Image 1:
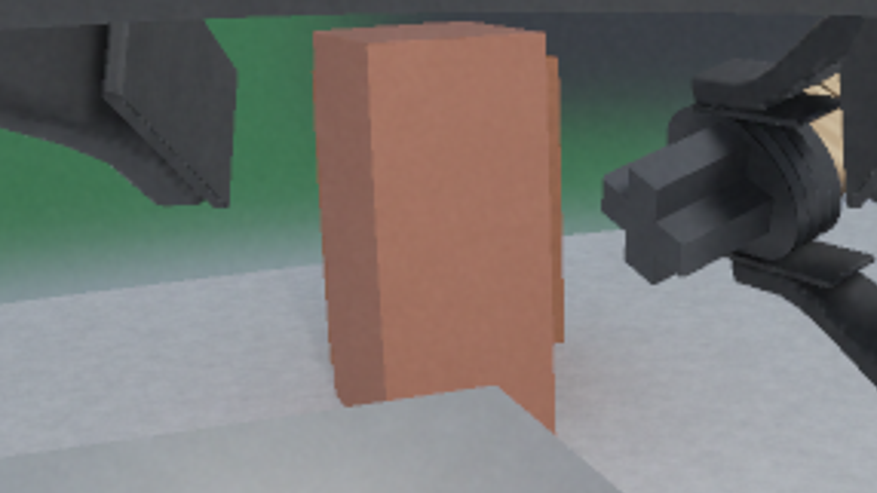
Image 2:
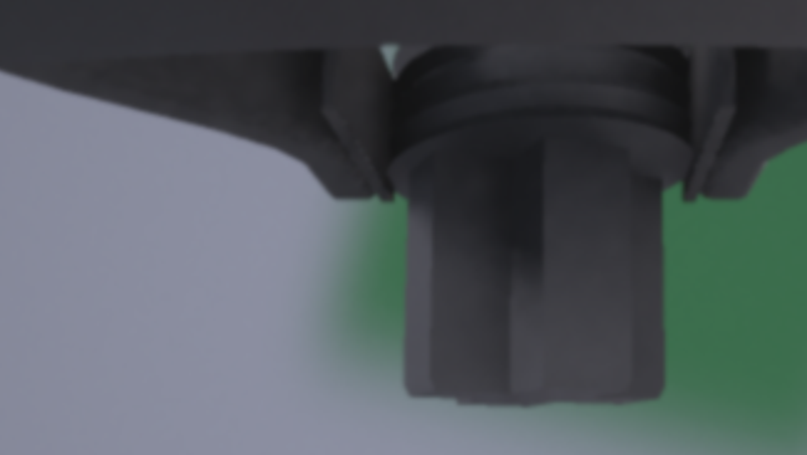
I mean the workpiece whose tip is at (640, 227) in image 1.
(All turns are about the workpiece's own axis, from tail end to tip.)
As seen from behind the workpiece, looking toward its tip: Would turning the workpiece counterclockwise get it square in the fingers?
no
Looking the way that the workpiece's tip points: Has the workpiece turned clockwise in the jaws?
no
